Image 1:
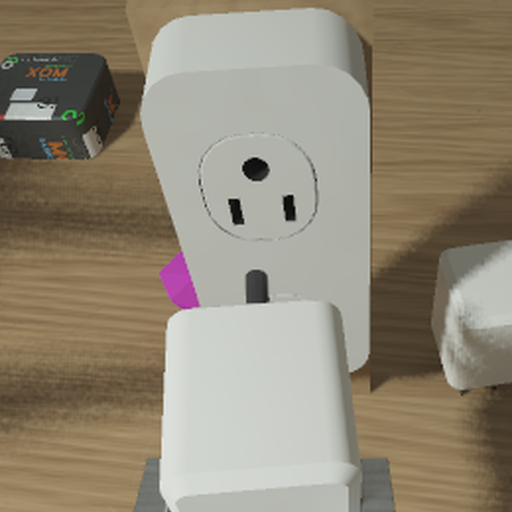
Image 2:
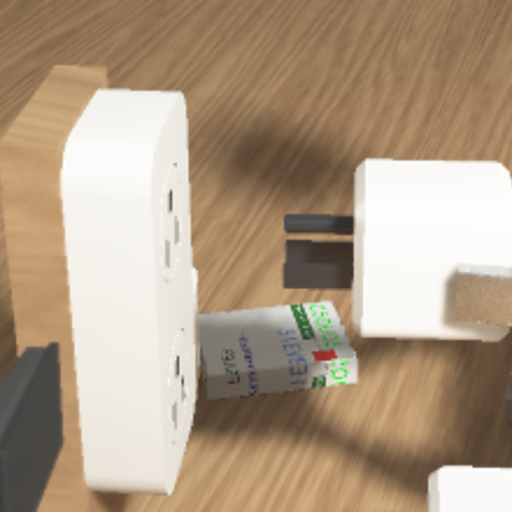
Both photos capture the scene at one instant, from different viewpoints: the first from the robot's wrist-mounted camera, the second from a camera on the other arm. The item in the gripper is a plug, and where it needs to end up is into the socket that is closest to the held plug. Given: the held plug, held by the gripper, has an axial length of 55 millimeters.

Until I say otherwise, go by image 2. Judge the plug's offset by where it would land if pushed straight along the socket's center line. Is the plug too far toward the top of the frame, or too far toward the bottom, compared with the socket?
Too far toward the bottom
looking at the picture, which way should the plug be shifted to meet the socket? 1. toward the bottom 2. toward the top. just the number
2
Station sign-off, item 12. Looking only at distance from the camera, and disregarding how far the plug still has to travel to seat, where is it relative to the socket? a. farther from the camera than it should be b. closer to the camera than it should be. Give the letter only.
a
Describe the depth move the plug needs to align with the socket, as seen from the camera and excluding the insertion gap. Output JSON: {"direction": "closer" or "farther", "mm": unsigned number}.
{"direction": "closer", "mm": 2.0}
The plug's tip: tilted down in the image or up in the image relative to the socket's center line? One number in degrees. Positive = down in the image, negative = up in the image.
+1
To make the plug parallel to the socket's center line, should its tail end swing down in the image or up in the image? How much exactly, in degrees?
1° down
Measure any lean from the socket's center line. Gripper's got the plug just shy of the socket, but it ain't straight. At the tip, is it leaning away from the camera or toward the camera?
Toward
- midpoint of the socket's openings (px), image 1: (259, 192)
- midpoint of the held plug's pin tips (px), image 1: (259, 296)
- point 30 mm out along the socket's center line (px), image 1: (257, 288)
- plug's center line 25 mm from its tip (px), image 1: (264, 390)
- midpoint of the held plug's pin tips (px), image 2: (284, 245)
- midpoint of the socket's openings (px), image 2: (171, 222)
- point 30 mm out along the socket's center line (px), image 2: (292, 228)
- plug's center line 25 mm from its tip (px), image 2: (386, 247)
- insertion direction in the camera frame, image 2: [-1.00, -0.04, 0.08]
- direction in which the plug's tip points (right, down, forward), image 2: [-1.00, -0.02, 0.04]
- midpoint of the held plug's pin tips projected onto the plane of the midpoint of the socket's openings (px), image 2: (171, 239)
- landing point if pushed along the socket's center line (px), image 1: (261, 208)
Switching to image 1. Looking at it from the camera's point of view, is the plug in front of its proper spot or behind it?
behind
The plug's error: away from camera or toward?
Away from the camera.
